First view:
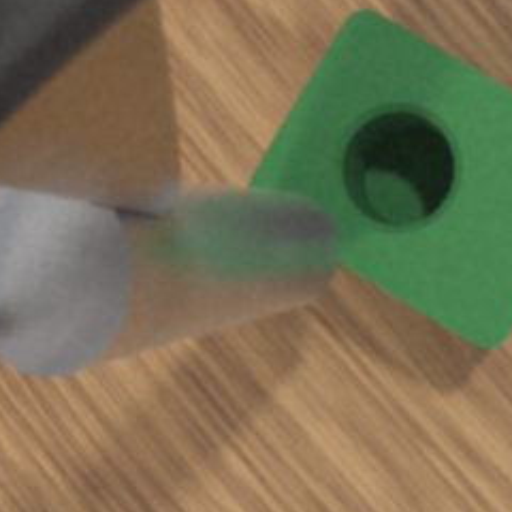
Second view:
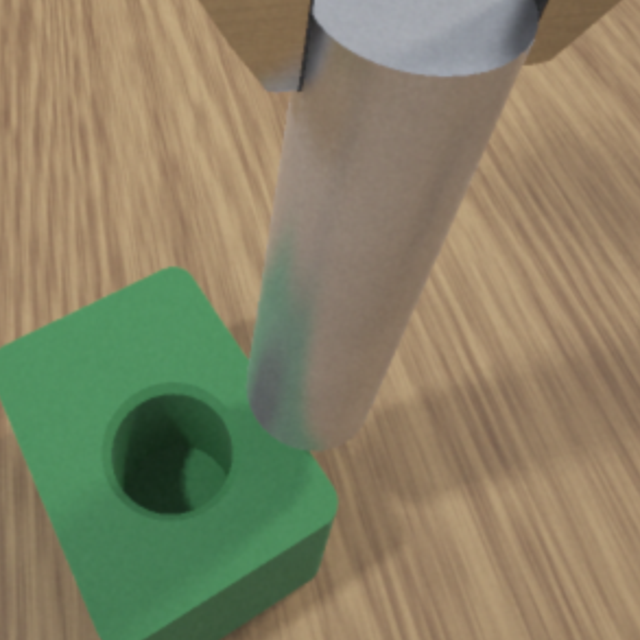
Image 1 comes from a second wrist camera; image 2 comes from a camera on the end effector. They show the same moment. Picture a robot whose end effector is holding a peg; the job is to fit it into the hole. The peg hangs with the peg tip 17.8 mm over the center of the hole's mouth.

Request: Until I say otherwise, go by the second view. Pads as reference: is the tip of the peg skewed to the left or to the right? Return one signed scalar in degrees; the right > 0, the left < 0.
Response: -2.7
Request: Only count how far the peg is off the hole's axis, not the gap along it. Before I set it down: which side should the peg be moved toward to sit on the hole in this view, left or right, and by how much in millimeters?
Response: Left, 29.8 millimeters
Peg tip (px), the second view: (307, 389)
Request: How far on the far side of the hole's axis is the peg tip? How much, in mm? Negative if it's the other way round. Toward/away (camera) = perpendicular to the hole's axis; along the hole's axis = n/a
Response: 7.1
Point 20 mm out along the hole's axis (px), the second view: (166, 409)
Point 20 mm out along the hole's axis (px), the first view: (383, 161)
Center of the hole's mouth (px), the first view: (396, 167)
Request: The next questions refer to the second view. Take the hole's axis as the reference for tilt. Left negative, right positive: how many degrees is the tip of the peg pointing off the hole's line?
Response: -2.9°
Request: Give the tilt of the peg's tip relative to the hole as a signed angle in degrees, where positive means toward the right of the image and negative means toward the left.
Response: -2.9°
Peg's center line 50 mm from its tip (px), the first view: (199, 257)
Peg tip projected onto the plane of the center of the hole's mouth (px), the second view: (301, 424)
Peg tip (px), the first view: (283, 250)
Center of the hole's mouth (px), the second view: (171, 447)
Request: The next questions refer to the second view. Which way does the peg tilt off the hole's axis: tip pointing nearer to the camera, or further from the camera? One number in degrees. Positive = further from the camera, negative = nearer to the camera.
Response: 0.6
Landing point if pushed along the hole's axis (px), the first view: (302, 249)
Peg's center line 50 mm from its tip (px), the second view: (345, 258)
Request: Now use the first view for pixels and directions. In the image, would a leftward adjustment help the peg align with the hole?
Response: No
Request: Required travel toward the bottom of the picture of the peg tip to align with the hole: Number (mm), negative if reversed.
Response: -19.5
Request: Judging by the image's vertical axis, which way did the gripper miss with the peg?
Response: Down
